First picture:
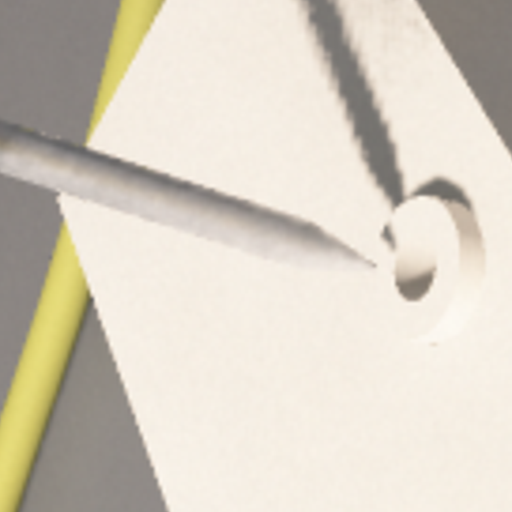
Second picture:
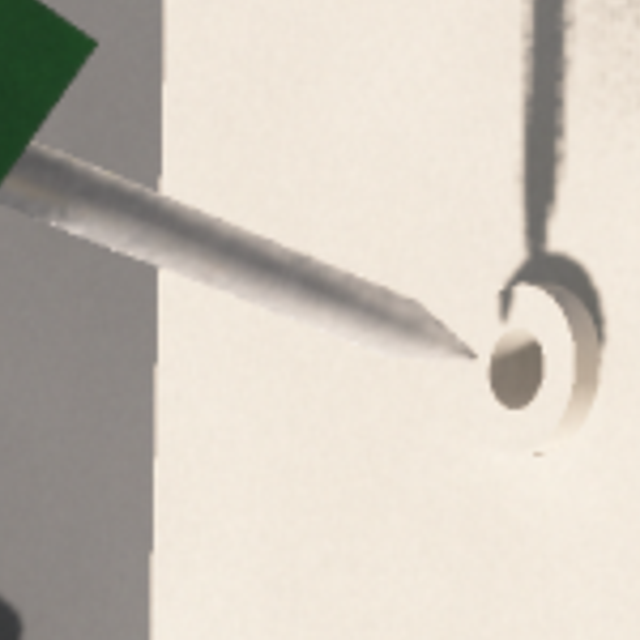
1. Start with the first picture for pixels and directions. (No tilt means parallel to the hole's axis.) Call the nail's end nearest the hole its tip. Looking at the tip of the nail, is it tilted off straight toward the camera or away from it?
Toward
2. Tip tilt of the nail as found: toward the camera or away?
As found, the tip is tilted 19° toward the camera.
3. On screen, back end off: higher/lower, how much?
Higher, 9°
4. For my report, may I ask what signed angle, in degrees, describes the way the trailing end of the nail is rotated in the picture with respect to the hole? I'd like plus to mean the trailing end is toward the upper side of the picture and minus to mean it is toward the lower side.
+9°
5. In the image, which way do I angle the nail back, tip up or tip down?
Tip up
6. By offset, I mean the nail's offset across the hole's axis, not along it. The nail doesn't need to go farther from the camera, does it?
No, it doesn't.
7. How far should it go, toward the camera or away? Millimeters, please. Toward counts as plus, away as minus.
+1.6 mm
